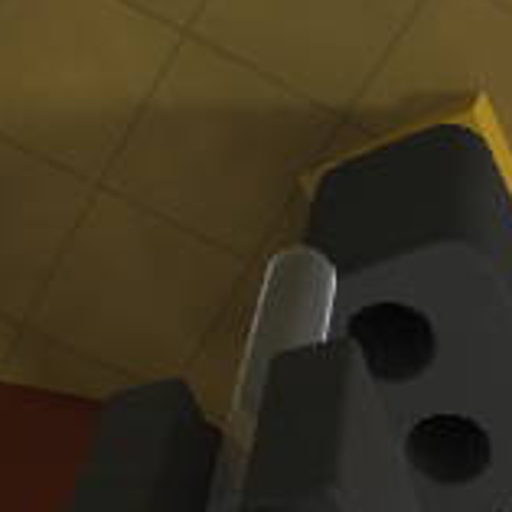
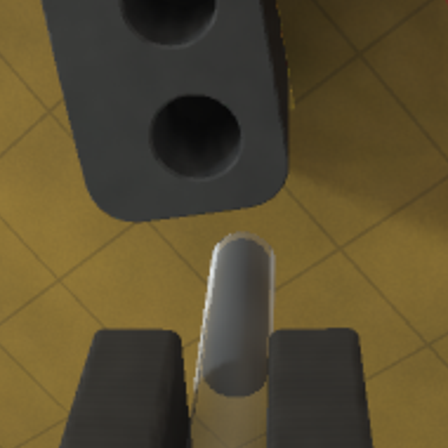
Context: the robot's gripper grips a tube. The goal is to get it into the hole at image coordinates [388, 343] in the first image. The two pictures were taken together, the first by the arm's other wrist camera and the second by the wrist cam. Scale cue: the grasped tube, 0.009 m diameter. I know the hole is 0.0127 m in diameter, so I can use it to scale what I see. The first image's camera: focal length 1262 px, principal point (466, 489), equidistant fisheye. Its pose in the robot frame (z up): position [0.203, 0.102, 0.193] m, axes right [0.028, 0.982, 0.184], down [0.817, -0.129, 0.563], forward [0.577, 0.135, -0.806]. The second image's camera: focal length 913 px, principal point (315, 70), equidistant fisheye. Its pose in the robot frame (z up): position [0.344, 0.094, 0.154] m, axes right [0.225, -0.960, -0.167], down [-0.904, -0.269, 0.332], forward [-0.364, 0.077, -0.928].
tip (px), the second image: (243, 256)
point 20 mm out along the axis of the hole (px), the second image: (181, 200)
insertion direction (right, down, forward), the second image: [-0.03, -0.31, 0.95]
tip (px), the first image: (301, 274)
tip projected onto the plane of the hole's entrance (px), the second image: (245, 239)
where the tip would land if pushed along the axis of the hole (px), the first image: (306, 254)
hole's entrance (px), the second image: (196, 138)
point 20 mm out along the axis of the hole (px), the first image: (380, 431)
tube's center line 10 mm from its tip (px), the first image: (292, 314)

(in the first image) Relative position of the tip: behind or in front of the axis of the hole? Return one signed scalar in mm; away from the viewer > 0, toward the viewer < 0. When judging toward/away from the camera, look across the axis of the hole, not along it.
-12.0

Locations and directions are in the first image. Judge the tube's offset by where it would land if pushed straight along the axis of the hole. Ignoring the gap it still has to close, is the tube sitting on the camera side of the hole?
Yes
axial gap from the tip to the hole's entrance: 5.2 mm
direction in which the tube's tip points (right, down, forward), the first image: [0.00, -0.64, 0.77]
